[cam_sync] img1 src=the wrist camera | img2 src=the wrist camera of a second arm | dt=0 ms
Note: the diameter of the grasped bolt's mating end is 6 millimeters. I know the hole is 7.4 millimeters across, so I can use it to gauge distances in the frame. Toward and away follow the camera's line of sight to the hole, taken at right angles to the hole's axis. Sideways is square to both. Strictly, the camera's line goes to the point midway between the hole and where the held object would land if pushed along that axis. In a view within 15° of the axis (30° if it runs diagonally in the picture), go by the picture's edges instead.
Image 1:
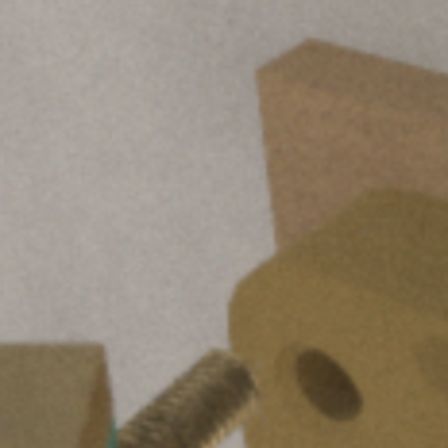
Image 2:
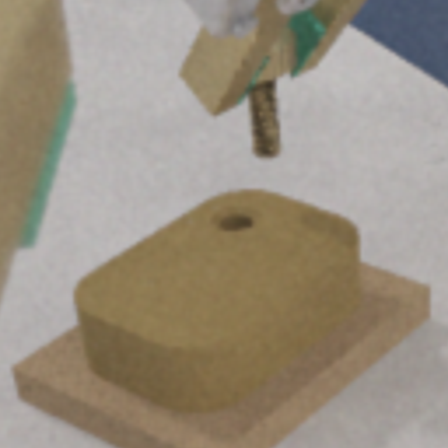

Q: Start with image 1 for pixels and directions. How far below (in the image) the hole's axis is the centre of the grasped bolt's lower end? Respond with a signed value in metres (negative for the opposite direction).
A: -0.0052

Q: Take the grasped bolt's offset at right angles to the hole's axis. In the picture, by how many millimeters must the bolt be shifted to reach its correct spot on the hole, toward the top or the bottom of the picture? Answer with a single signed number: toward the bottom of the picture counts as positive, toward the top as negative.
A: +5.2 mm

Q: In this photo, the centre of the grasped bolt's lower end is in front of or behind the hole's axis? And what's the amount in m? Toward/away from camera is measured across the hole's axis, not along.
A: 0.0081 m in front

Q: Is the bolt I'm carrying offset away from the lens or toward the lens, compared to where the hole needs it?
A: It's offset toward the lens.
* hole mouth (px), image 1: (318, 394)
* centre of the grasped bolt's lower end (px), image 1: (234, 378)
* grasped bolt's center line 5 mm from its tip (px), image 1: (192, 416)
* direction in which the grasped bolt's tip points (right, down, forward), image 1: [0.57, -0.59, 0.57]
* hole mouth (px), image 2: (235, 218)
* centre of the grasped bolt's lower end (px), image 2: (267, 152)
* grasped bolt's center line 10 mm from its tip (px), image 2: (263, 107)
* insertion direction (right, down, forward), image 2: [0.03, 0.78, 0.63]
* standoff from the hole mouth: 0.0110 m
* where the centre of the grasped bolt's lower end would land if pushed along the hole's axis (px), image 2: (271, 201)
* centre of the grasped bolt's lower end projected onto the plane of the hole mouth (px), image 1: (325, 309)

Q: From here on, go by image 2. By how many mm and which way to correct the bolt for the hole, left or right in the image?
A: 7.6 mm left

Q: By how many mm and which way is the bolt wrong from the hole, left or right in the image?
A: 7.6 mm right
